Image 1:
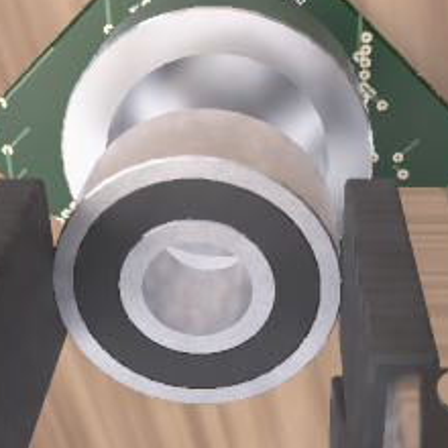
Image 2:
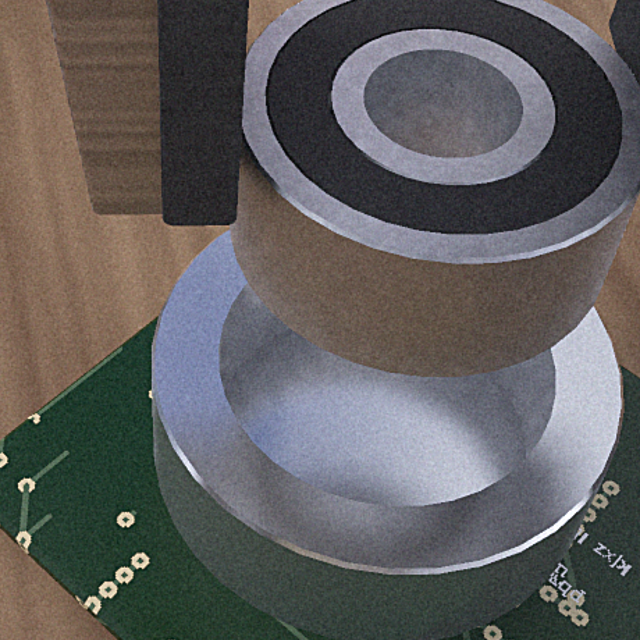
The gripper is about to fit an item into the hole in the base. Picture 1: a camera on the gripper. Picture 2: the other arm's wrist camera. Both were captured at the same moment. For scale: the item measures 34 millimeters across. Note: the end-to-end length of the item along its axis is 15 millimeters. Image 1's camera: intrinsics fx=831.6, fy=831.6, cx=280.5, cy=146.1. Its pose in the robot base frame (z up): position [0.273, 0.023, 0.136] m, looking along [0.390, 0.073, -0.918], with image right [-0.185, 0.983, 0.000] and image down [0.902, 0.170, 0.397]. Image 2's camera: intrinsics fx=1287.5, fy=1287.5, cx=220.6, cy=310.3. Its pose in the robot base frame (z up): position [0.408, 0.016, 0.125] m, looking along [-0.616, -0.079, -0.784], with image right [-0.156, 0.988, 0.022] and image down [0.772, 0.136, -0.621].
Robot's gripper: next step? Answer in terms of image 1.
It's lined up and straight, so guide it straight in.
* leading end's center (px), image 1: (207, 228)
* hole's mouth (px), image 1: (217, 160)
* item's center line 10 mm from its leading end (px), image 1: (200, 268)
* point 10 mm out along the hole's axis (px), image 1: (212, 189)
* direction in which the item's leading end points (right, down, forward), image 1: [0.00, -0.40, 0.92]
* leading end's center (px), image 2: (417, 223)
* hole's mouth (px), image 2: (386, 358)
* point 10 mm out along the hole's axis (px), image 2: (399, 297)
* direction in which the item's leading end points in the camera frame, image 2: [-0.02, 0.62, 0.79]
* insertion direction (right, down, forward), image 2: [-0.02, 0.62, 0.78]
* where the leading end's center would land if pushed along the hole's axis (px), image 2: (388, 361)
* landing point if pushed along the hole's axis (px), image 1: (218, 162)
